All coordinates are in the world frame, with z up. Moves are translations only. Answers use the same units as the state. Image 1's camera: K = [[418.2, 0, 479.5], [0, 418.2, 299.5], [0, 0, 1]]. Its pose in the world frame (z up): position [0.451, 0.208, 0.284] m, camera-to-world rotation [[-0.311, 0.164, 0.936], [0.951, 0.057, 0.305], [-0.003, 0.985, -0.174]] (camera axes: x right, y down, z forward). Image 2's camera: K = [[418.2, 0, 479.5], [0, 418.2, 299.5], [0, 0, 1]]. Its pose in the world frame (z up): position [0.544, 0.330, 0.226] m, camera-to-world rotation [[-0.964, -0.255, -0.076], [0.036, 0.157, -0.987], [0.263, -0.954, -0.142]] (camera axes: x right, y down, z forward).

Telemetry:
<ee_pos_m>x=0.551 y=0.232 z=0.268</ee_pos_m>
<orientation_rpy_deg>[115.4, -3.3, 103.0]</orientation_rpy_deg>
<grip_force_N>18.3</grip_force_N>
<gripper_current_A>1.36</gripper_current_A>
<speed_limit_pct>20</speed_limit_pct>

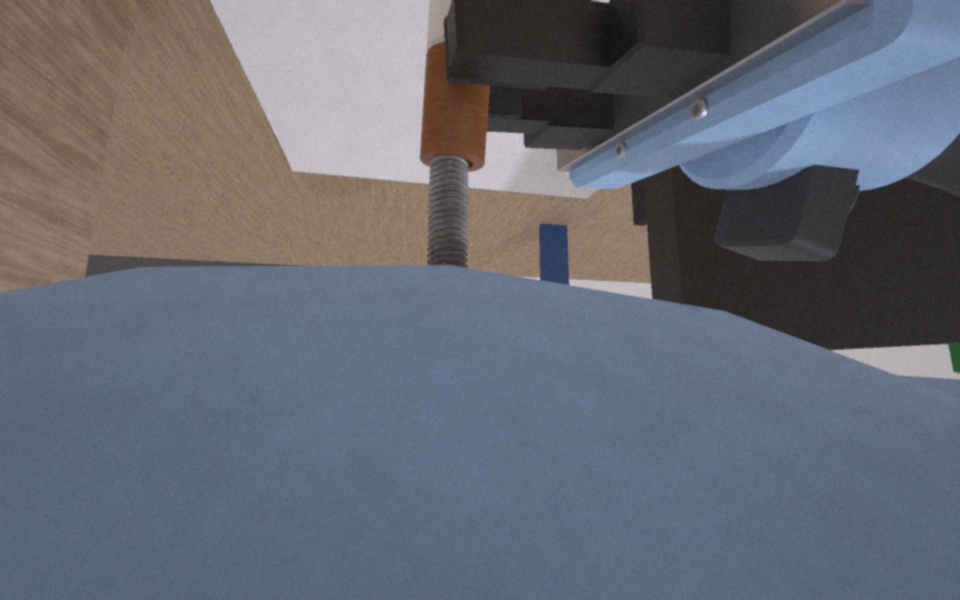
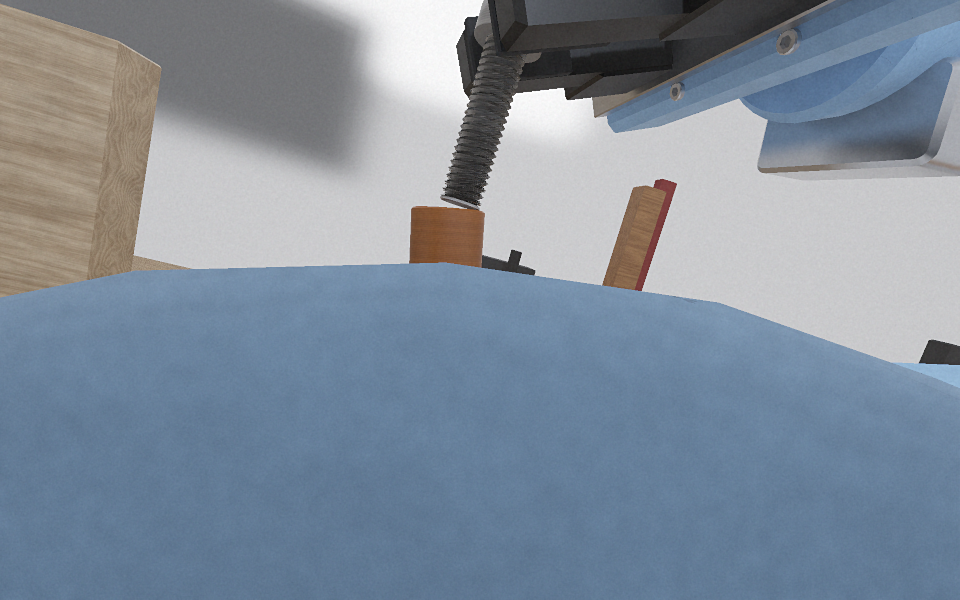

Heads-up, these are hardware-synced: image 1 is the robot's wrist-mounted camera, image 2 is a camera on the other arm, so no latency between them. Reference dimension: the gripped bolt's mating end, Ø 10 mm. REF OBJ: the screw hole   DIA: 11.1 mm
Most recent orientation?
[115.4, -3.3, 103.0]
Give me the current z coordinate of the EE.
0.268 m
